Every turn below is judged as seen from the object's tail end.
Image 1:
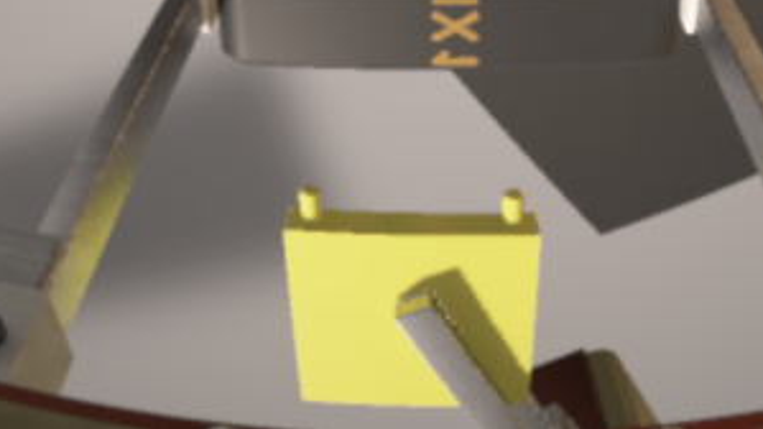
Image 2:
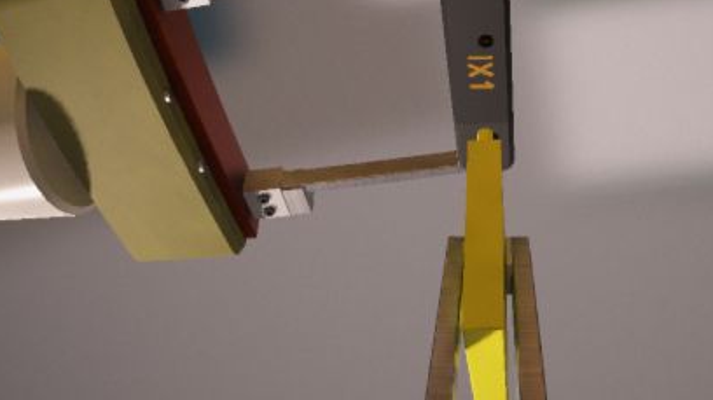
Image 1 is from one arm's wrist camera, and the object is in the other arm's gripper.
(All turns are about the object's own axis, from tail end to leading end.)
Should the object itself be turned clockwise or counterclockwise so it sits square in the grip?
clockwise

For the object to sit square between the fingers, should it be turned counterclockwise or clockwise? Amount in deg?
3° clockwise
